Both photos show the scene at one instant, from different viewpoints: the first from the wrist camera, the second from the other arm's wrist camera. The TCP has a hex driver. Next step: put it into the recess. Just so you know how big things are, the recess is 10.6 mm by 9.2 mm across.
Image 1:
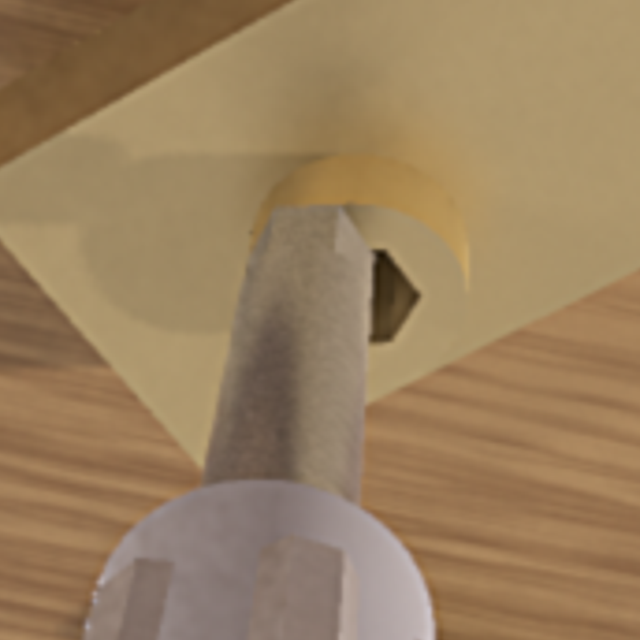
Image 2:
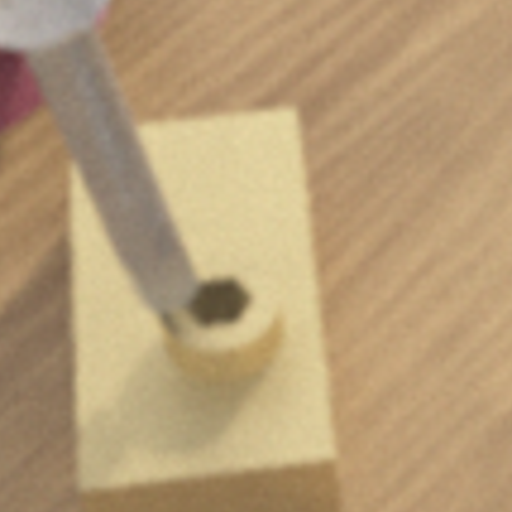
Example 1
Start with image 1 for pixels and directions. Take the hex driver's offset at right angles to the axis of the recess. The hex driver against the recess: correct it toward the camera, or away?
away
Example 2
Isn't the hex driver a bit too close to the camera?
Yes
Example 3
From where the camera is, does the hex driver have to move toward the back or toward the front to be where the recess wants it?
back
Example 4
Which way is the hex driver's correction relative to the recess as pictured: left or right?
Right
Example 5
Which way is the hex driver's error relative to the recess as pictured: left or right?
Left
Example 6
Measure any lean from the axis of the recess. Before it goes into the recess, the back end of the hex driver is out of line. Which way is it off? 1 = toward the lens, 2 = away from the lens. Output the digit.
1
